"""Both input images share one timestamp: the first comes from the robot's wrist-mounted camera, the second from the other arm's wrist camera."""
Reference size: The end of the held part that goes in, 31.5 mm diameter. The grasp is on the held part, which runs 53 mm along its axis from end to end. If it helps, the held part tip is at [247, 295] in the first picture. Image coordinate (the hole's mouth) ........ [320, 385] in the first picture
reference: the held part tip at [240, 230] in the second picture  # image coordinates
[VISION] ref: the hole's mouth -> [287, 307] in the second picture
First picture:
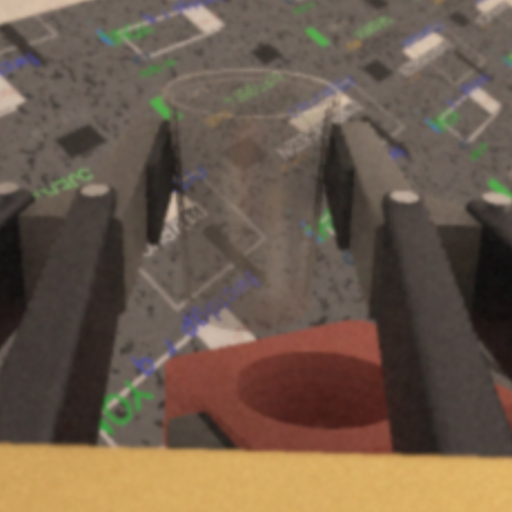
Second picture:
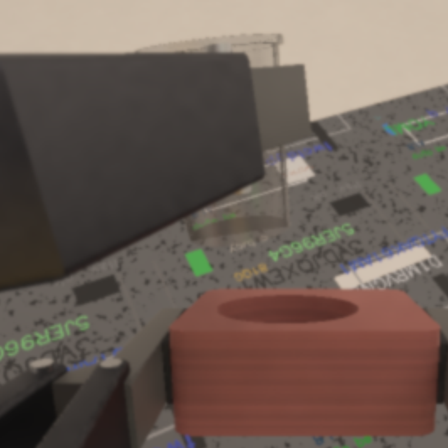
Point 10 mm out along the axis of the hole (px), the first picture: [320, 346]
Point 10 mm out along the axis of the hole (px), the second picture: [287, 274]
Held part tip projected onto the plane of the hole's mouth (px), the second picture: [241, 300]
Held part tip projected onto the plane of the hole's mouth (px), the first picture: [246, 381]
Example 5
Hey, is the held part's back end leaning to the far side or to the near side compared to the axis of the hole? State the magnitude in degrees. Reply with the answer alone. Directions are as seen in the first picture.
Near side, 13 degrees
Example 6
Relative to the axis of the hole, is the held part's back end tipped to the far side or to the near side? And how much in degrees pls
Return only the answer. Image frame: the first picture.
Near side, 13 degrees
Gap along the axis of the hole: 22 mm
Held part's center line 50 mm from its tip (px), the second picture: [211, 55]
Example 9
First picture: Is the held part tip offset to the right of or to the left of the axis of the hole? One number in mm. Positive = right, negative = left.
-18
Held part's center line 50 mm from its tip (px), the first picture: [250, 102]
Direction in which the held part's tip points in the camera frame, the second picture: [0.11, 0.91, 0.39]
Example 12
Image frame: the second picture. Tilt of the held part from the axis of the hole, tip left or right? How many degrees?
Right, 7 degrees
